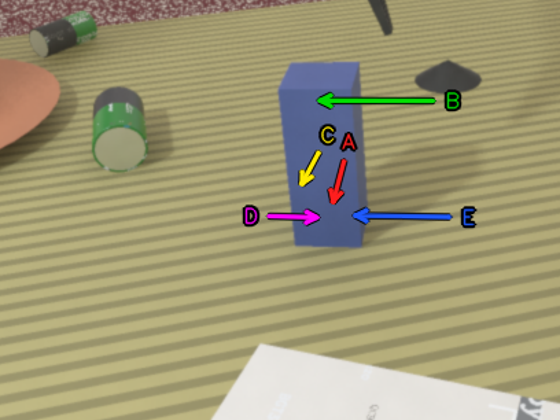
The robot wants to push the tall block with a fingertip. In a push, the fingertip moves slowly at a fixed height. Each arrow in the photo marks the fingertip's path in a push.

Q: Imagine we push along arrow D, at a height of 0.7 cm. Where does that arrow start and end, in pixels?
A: From [269, 216] to [317, 217]

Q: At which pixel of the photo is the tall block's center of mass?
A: [326, 155]

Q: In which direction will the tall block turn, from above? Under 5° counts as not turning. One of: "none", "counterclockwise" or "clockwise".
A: none
